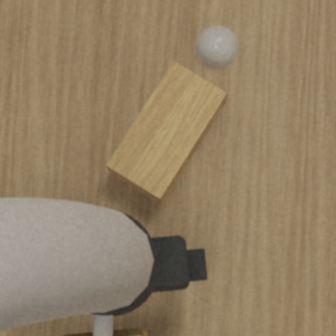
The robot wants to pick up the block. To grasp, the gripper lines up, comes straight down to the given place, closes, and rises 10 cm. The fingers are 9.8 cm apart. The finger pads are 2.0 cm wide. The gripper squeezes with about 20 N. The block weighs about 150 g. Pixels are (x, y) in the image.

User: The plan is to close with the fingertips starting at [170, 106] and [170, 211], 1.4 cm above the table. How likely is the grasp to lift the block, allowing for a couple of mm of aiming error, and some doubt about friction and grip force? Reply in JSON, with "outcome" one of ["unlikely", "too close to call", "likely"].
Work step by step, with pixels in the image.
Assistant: Way in: a finger hits the block at [158, 98].
Answer: {"outcome": "unlikely"}
